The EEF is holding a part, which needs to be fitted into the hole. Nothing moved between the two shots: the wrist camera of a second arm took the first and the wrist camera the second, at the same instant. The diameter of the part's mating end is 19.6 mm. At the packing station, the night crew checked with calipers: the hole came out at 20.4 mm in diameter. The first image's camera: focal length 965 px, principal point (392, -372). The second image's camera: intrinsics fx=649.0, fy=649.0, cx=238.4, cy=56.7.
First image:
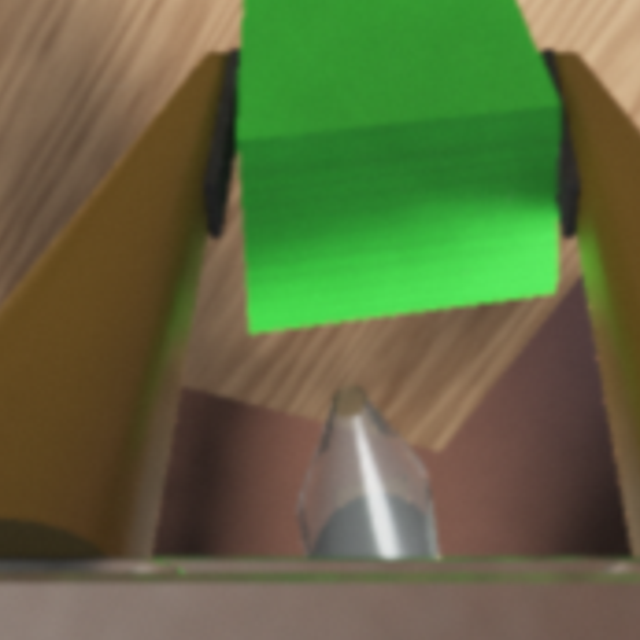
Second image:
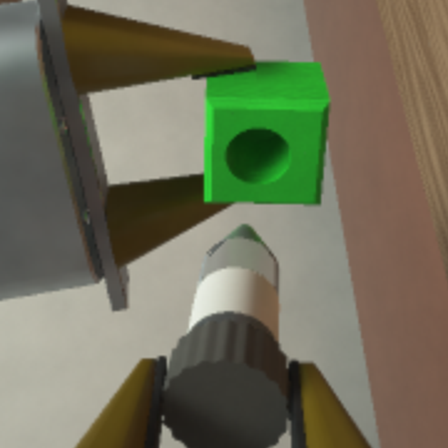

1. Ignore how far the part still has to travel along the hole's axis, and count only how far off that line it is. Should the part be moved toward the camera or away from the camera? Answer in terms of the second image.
toward the camera
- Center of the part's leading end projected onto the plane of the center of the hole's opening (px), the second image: (245, 175)
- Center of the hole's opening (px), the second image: (258, 156)
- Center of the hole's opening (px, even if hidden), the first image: (389, 217)
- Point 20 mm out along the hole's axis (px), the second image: (259, 195)
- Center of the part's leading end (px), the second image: (245, 231)
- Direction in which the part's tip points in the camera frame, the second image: [0.07, -0.31, 0.95]
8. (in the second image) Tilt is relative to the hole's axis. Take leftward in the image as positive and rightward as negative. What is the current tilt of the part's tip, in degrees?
-4°
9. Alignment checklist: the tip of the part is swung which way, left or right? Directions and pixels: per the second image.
right
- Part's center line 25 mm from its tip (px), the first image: (370, 540)
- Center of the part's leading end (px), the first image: (349, 401)
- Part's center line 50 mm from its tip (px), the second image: (229, 372)
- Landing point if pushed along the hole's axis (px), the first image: (343, 246)
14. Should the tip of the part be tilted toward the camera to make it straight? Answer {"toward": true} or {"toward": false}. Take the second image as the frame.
{"toward": true}
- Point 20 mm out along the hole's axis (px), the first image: (392, 328)
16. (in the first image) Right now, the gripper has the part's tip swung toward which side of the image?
Left
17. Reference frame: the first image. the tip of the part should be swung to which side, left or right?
right
